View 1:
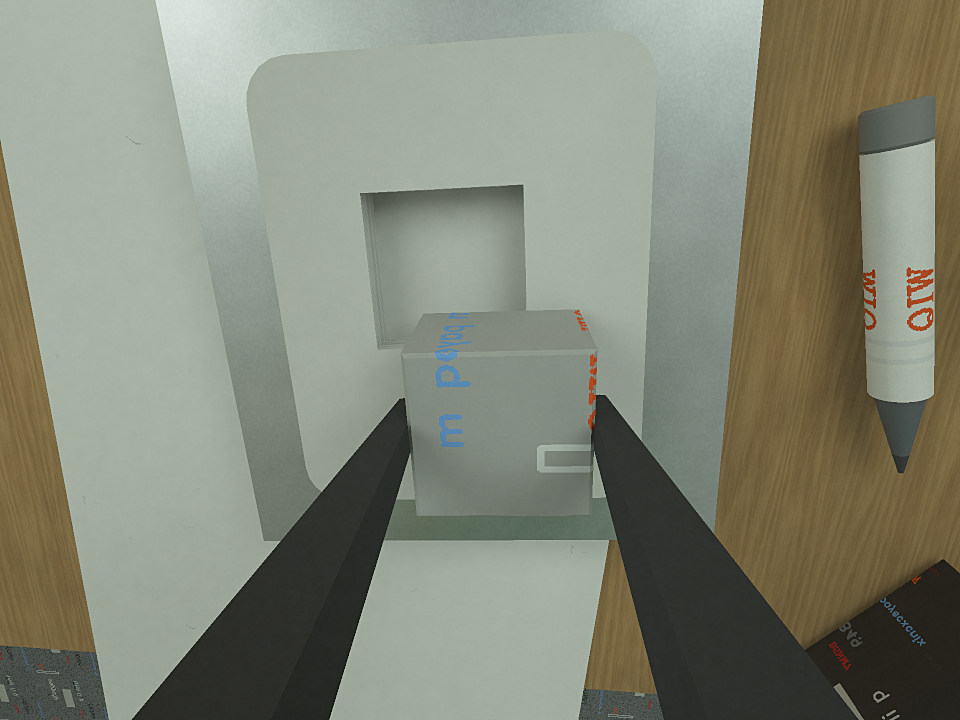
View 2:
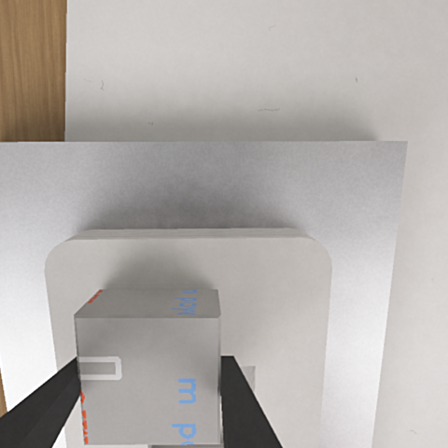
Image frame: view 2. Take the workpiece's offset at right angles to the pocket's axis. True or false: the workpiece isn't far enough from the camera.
True
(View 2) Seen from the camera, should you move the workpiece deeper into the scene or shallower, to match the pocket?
Deeper
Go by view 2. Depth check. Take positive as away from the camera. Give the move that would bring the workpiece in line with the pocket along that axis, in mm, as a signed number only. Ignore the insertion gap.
+28.3
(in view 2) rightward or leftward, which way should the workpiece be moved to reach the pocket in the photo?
rightward
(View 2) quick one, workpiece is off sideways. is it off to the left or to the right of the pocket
to the left
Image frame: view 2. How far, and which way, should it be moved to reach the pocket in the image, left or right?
16.5 mm right
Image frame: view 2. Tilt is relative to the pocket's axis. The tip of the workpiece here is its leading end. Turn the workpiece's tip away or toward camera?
toward
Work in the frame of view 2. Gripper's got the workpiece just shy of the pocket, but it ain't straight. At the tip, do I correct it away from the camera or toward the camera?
Toward
